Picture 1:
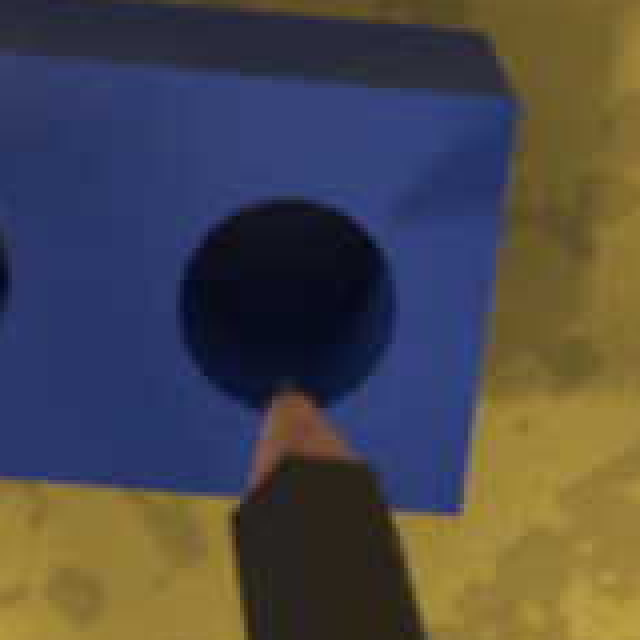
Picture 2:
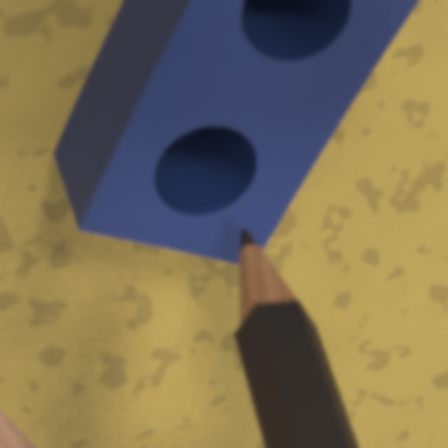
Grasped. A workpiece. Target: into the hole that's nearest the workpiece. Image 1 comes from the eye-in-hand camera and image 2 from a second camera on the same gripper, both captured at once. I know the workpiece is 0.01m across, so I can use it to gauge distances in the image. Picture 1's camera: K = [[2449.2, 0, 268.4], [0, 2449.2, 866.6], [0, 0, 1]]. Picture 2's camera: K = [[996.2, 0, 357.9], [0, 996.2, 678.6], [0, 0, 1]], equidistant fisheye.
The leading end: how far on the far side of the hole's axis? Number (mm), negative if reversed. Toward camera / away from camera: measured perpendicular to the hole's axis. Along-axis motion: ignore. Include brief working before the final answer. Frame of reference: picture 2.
Picture 2: leading end at (244, 231), hole at (206, 171)
Picture 1: leading end at (284, 382), hole at (287, 308)
Let g be the gap along the axis, d the offset away from picture 2's camera, and s the offset to the right in picture 2
s ≈ 0.5 mm
In picture 2 it looks 9.5 mm out along the axis: 0.56 g + 0.83 d = 9.5
In picture 1 it looks 4.6 mm out along the axis: 0.28 g - 0.64 d - 0.72 s = 4.6
Solving: g = 17.3 mm, d = -0.2 mm
So: -0.2
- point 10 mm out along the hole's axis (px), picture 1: (290, 352)
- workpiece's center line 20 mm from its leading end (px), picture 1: (314, 525)
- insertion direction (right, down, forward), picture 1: [-0.01, -0.48, 0.87]
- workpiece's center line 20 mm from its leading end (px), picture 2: (274, 328)
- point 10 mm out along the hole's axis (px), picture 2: (225, 206)
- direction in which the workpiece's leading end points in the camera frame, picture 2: [-0.25, -0.86, 0.44]
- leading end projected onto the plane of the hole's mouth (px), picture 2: (209, 168)
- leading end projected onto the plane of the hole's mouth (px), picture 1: (280, 305)
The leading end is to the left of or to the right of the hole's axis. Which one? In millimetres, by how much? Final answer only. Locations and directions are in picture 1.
0.5 mm left
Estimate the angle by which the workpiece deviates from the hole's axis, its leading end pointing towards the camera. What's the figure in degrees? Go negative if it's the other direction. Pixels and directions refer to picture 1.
6
